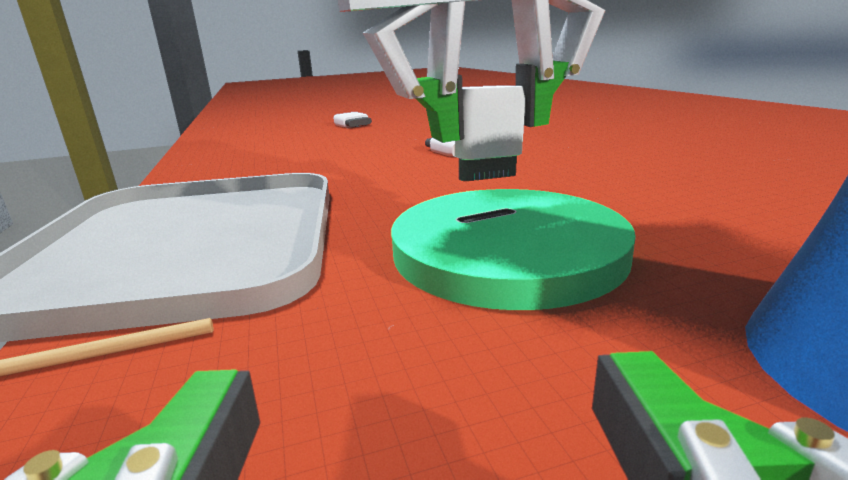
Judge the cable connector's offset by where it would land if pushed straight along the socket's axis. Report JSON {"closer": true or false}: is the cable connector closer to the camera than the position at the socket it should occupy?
{"closer": false}
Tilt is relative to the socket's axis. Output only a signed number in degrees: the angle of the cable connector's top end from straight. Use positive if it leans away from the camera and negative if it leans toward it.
3
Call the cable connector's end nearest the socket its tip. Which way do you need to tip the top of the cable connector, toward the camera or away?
toward
